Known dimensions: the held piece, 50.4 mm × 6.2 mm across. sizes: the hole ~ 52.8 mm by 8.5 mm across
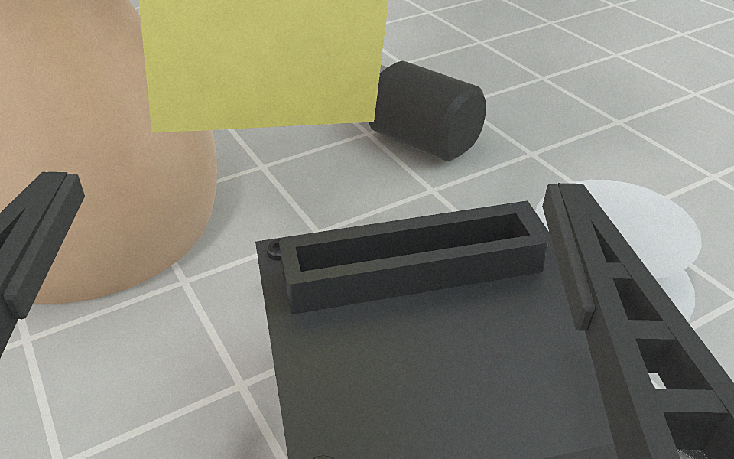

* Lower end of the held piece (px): [265, 121]
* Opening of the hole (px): [413, 241]
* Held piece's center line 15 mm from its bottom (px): [266, 59]
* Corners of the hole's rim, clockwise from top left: [295, 246], [516, 213], [530, 235], [300, 271]
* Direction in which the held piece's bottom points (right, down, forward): [-0.10, 0.79, 0.61]
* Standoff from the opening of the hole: 20.4 mm
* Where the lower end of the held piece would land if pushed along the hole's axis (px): [274, 192]
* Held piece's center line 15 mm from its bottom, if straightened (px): [258, 60]

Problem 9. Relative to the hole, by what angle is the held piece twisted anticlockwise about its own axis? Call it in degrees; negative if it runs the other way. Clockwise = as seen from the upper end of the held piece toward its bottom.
3

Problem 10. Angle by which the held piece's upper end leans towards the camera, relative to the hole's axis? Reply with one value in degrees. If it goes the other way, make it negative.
-1

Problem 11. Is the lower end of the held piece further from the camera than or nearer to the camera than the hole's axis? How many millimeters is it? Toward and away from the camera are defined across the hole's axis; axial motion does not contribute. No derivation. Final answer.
Further, 21.2 mm

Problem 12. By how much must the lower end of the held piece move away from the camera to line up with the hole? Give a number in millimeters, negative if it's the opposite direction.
-21.2

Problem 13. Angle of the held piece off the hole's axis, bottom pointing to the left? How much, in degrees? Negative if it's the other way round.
7

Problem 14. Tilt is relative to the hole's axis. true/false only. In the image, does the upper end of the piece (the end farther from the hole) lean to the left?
false
